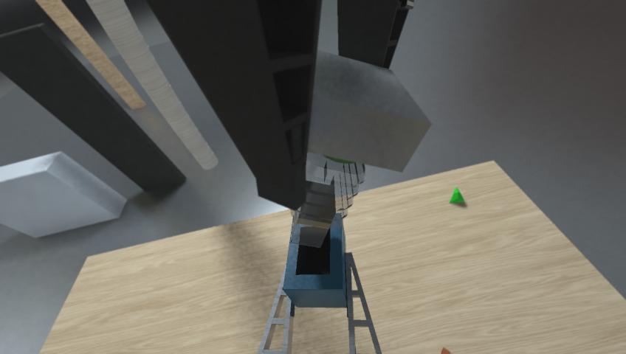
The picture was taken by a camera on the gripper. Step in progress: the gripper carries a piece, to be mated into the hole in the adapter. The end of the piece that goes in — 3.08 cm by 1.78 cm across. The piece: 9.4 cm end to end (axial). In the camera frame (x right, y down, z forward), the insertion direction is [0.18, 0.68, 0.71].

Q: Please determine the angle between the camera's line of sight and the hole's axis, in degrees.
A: 29
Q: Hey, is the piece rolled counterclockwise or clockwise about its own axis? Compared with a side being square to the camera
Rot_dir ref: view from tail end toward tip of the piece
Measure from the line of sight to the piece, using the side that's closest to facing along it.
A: Counterclockwise
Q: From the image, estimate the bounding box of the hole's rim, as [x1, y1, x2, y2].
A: [295, 225, 330, 274]
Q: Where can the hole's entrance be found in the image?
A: (314, 248)
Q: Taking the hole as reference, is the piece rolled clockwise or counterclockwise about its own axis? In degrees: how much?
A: 1 degree counterclockwise
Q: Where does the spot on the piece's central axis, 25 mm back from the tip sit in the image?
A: (315, 198)
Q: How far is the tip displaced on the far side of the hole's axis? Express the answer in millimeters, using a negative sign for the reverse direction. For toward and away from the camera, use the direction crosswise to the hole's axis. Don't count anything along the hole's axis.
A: 5.8
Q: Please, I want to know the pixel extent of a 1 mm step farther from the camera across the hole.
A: 1.3
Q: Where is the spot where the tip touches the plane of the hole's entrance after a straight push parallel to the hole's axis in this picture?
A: (312, 241)
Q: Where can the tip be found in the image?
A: (306, 225)
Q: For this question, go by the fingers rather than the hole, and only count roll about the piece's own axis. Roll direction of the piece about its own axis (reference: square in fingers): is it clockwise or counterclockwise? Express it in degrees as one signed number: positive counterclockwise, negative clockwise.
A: 29
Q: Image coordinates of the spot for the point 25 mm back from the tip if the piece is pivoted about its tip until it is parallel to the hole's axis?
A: (297, 201)
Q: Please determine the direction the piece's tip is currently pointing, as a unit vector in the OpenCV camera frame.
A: [-0.23, 0.74, 0.63]
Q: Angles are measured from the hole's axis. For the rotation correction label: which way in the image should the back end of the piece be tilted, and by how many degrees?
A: Left, 24°
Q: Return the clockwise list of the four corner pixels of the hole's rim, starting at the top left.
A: (300, 227), (330, 225), (329, 274), (295, 274)
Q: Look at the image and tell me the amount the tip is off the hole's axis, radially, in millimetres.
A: 5.8
